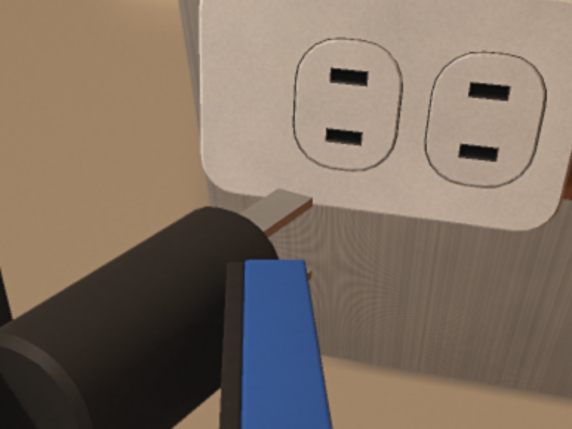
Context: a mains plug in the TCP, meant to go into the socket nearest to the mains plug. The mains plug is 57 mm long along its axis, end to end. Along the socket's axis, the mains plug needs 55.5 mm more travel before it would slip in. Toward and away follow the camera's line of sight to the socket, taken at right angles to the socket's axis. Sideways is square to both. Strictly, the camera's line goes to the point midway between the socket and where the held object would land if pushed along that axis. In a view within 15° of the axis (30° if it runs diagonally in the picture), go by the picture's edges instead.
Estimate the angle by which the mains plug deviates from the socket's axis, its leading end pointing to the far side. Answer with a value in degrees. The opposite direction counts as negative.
-9

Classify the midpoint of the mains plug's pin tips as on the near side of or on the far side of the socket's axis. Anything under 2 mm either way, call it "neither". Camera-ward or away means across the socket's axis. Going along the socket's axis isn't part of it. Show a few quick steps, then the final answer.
Leading end at [296, 233], socket at [346, 107]
Gap along the axis ≈ 55.5 mm
Pushed straight in, it lands at [355, 114]
Its miss has a component of 2.2 px to the far side
Scale that way ≈ 4.68 px/mm
Offset = 2.2 / 4.68 = 0.5 mm
Final answer: neither

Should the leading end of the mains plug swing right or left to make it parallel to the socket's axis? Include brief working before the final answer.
Leading end at [296, 233]
50 mm back along its center line: [72, 394]
If it were straight, that would be at [200, 427]
The difference has a component of 132.6 px left
At about 8.47 px/mm, that's 132.6 / 8.47 = 15.7 mm
Its back end leans asin(15.7 / 50) = 18° that way, so its leading end points right
Final answer: Left

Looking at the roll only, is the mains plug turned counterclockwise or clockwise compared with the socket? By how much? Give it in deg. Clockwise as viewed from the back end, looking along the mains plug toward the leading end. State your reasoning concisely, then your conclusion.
Across its leading end, its midline runs from [296, 272] to [296, 192]
Matched to the socket, that would run from [294, 271] to [298, 192]
So it's rolled about 2° counterclockwise
Final answer: Counterclockwise, 2°

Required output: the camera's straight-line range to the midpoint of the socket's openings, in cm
19.3 cm

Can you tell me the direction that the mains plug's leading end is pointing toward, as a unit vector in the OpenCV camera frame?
[0.58, -0.49, 0.65]

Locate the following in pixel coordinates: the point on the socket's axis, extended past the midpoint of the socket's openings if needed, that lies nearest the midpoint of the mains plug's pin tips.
[284, 224]

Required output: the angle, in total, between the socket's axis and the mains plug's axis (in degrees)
20°
